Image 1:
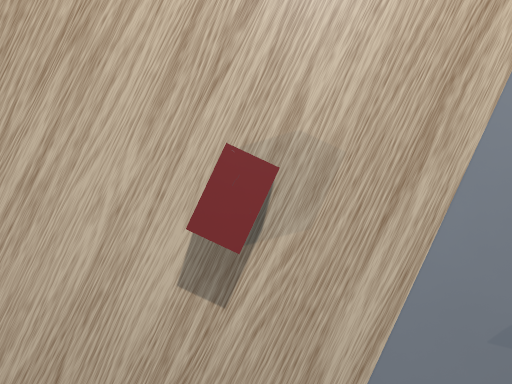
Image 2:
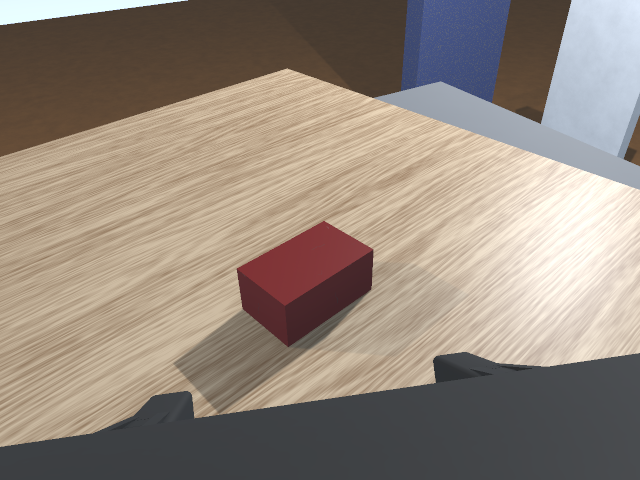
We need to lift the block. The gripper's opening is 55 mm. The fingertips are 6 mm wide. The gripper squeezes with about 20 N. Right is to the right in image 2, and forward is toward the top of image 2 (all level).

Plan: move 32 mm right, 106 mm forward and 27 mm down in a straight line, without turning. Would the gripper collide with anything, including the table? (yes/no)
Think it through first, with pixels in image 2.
Path of the gripper's tip: [317, 392] to [395, 224]
Height above the table: 79 mm to 52 mm
Nothing is in the way.
Answer: no
